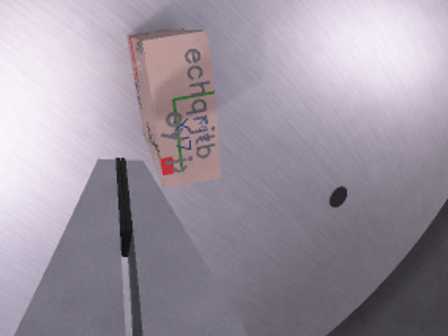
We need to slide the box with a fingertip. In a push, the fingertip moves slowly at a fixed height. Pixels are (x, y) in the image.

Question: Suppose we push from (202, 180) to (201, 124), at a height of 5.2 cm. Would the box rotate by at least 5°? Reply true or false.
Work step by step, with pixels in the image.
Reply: In the image, it goes mostly up.
The center of mass is at (168, 96). Projected to the push's height, it's at (172, 100).
The push's line passes right of the center of mass.
Pushing up, right of the center of mass, turns it counterclockwise.
Answer: true
